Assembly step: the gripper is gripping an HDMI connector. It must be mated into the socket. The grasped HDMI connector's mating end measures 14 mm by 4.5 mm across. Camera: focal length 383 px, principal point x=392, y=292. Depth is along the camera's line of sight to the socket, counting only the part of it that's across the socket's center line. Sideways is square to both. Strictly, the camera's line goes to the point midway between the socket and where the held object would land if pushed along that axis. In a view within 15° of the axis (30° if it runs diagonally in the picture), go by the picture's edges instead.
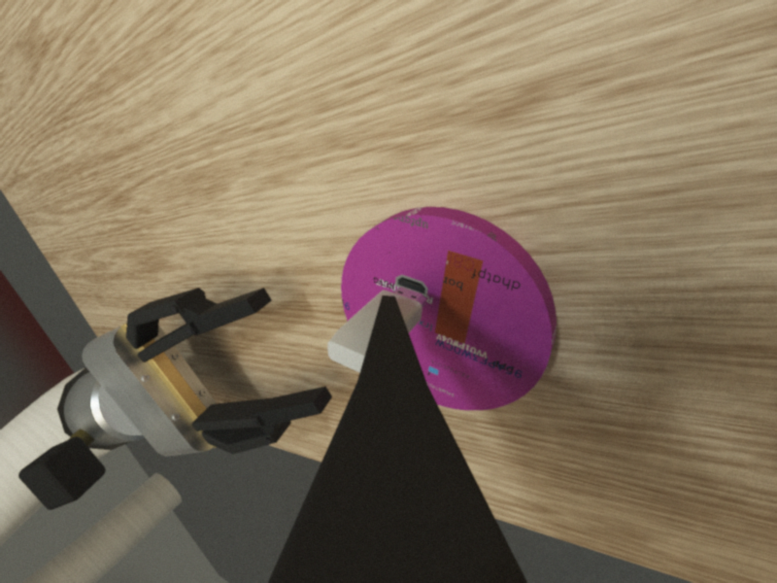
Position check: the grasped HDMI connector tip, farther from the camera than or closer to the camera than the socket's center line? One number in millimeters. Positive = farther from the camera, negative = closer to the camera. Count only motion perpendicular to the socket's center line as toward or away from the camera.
-11
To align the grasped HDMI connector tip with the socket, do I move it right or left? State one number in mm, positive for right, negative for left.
-3
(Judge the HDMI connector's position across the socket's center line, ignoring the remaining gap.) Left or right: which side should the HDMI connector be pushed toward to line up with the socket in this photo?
left
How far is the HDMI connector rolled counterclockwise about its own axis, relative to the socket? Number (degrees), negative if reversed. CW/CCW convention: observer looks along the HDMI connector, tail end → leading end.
1.0
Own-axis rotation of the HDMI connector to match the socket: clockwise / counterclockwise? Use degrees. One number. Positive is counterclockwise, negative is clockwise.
-1.0
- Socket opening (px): x=411, y=284
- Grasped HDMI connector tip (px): x=411, y=294
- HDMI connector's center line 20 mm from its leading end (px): x=387, y=318
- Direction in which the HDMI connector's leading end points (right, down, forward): [0.49, -0.46, 0.74]
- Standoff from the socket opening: 18 mm
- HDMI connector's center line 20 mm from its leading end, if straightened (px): x=387, y=318
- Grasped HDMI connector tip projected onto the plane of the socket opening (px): x=428, y=276
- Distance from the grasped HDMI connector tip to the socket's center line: 11 mm
